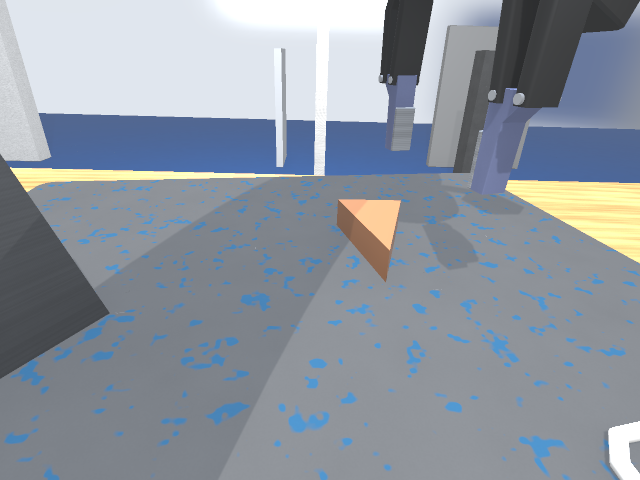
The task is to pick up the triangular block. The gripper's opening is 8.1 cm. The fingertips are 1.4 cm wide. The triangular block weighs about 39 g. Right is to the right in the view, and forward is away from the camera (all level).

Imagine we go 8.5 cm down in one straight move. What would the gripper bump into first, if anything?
The triangular block
